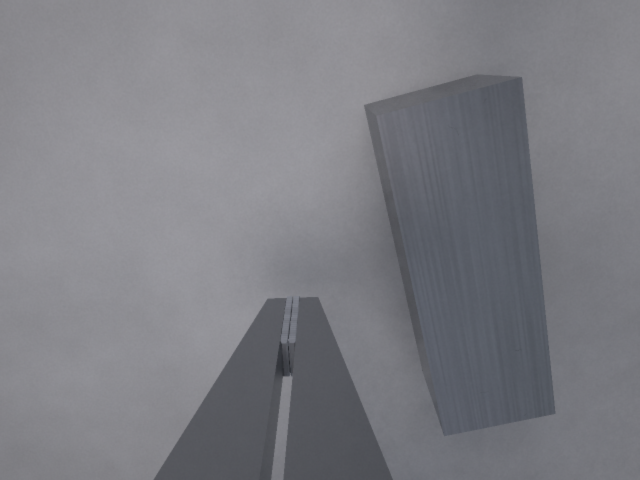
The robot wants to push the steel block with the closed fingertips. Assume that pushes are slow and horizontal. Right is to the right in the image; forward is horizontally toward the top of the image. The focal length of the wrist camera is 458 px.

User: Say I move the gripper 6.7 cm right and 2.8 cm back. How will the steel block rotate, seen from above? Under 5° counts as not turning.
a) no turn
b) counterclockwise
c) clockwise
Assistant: b

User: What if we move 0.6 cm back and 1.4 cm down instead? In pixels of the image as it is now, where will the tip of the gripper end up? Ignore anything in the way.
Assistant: (296, 307)

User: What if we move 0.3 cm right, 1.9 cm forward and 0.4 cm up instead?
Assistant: (301, 258)
